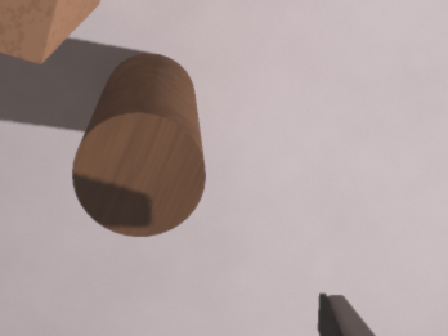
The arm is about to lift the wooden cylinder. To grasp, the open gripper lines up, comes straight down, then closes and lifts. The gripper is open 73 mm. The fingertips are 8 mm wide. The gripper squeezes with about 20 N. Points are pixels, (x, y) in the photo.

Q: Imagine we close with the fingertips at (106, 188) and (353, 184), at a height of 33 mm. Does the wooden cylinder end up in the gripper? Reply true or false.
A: false
